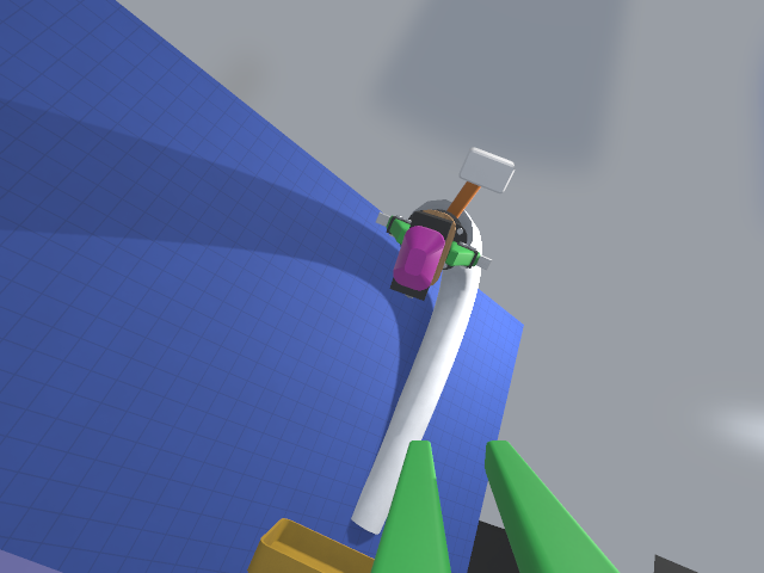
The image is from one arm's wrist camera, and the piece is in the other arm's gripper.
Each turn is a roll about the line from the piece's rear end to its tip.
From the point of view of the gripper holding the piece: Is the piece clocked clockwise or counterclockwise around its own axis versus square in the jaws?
Clockwise
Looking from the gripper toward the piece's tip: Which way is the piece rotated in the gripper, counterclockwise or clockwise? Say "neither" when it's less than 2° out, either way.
Clockwise
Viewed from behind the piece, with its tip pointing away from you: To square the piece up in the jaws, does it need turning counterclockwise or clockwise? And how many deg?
Counterclockwise, 5°
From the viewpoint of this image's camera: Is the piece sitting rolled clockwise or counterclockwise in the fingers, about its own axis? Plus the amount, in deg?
Counterclockwise, 5°
